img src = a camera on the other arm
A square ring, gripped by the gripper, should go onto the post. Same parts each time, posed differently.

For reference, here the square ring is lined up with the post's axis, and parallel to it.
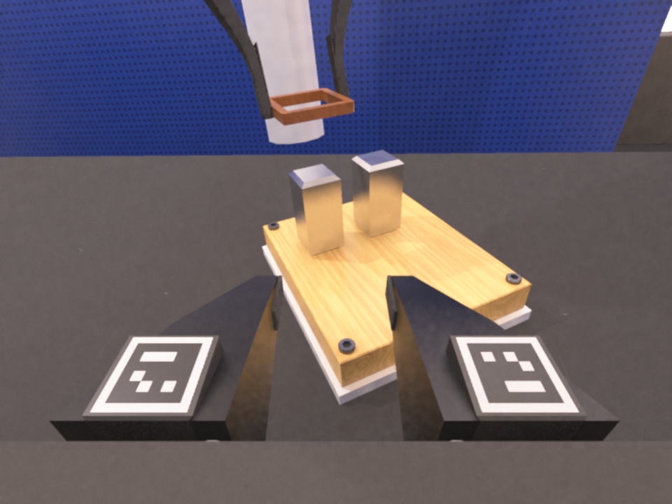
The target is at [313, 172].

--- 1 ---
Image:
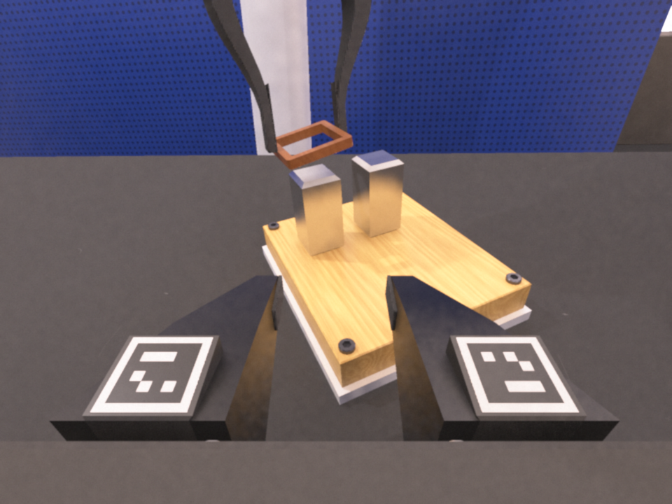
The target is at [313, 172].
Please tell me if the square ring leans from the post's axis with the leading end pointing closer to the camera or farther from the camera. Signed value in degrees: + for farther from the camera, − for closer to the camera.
+2
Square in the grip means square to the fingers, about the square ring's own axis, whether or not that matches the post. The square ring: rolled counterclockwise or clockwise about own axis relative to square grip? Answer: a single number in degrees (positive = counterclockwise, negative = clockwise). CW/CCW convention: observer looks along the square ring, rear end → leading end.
0
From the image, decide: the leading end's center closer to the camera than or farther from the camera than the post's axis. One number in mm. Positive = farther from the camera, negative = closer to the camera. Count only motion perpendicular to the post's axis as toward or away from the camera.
+2
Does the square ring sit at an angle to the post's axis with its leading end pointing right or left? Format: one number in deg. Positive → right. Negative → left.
+7
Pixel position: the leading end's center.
[309, 147]
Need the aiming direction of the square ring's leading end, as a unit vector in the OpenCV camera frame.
[0.19, 0.76, 0.62]

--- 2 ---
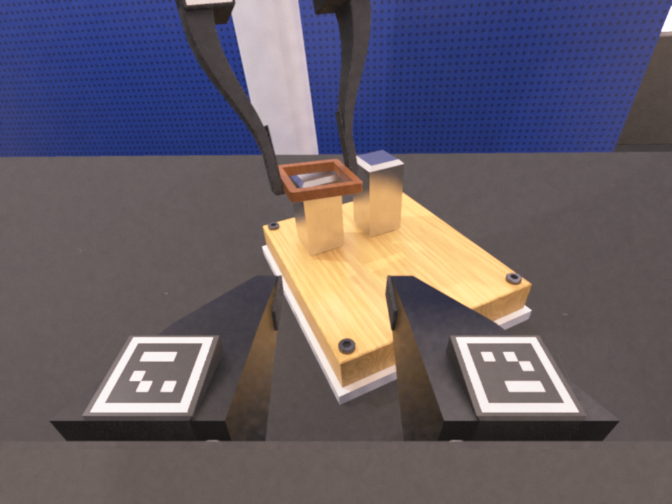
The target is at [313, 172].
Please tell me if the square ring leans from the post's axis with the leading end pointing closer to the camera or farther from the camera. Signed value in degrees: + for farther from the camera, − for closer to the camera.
-2
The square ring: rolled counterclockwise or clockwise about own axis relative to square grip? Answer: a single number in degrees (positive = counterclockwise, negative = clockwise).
-6
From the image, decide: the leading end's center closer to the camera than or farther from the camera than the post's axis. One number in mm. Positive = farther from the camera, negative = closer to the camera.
-16
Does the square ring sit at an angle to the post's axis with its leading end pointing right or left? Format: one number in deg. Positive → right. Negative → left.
-4
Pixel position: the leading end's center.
[316, 183]
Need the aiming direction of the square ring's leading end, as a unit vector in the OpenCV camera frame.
[-0.01, 0.83, 0.55]

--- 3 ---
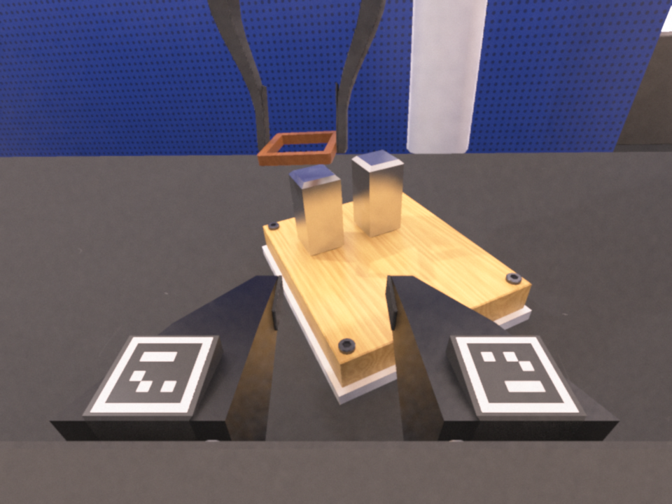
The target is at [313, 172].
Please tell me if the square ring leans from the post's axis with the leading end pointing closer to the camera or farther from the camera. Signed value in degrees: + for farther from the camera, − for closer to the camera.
-2
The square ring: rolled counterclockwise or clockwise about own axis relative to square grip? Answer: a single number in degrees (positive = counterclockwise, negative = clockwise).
0
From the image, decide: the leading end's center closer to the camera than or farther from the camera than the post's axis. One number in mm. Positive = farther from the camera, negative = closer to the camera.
-6
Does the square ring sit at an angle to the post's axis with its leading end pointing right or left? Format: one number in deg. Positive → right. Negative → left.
+1
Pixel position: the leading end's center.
[302, 152]
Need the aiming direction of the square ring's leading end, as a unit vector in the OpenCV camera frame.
[0.08, 0.82, 0.56]

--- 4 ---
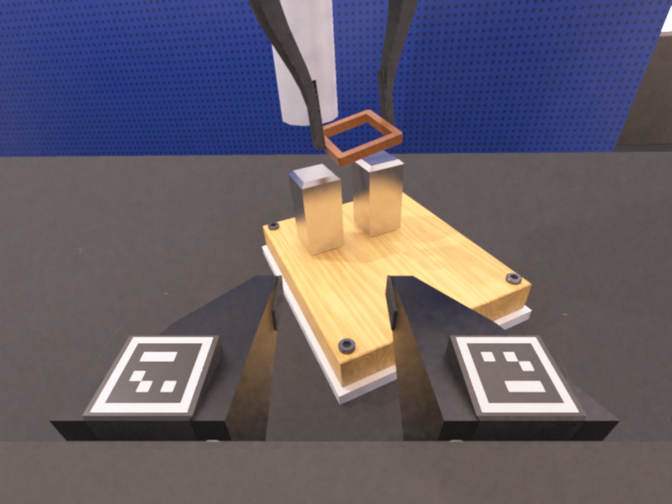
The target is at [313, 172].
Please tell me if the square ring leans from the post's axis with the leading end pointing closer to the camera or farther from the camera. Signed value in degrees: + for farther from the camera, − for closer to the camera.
+9
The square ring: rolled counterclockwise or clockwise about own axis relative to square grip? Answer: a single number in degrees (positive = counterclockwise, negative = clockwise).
+1
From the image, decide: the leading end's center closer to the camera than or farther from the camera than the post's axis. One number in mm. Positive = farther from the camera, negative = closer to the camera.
+2
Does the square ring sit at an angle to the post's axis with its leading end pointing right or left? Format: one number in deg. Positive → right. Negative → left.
+6
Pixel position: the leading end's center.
[356, 140]
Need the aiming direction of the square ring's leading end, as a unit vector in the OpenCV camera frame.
[0.17, 0.69, 0.71]
